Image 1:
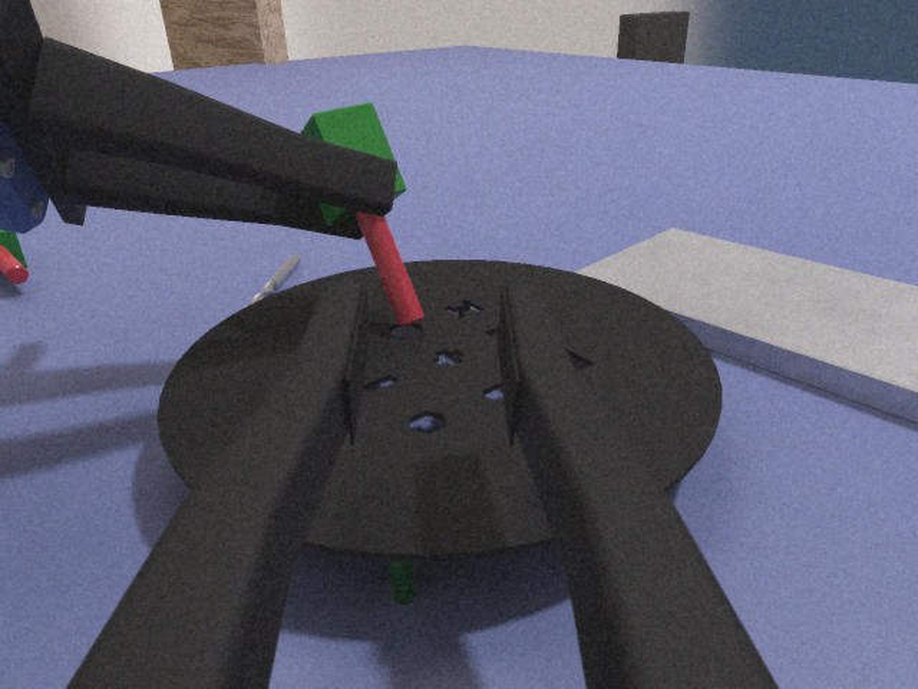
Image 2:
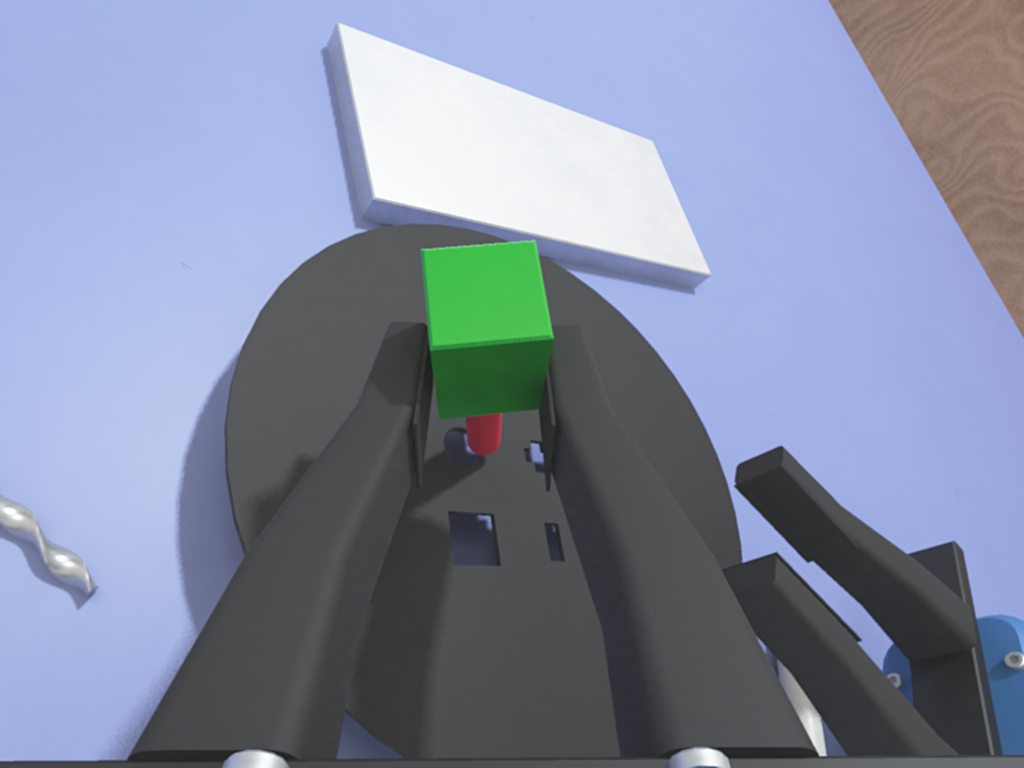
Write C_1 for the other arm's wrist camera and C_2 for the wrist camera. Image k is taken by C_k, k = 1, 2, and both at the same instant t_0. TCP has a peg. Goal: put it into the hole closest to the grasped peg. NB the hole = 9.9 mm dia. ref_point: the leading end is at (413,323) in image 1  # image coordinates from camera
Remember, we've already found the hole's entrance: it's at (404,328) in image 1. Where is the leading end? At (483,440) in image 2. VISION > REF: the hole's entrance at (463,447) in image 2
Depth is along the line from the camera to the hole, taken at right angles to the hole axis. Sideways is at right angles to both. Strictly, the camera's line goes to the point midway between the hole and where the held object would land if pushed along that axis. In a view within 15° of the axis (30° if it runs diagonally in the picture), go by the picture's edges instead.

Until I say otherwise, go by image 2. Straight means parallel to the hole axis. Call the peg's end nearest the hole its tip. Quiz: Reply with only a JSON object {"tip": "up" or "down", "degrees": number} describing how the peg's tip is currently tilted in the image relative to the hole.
{"tip": "down", "degrees": 17}
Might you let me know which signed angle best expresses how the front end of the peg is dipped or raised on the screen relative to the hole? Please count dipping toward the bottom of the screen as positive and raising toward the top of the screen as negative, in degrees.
+17°
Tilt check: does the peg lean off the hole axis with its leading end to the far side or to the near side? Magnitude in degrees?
far side, 27 degrees
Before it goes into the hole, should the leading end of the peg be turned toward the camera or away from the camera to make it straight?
toward
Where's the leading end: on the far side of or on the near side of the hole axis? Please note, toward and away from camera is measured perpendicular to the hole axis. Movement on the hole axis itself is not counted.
far side
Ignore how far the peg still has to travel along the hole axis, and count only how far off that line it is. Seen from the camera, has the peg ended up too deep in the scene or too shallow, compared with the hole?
Too deep
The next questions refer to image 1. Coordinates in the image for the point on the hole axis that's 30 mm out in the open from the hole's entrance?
(397,233)
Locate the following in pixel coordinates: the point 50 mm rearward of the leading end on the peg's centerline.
(348,163)
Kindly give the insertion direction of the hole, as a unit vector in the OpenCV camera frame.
[0.03, 0.88, 0.47]
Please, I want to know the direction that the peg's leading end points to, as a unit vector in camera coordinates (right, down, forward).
[0.37, 0.93, 0.06]
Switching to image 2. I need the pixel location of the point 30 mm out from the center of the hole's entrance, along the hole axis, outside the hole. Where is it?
(534,387)
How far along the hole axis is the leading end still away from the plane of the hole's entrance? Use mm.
3 mm
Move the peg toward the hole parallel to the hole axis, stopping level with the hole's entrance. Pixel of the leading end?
(476,446)
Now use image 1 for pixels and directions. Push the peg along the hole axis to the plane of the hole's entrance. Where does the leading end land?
(413,332)
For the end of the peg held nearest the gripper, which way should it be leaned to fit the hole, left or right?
right
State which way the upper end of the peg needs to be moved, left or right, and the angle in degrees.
Right, 18 degrees
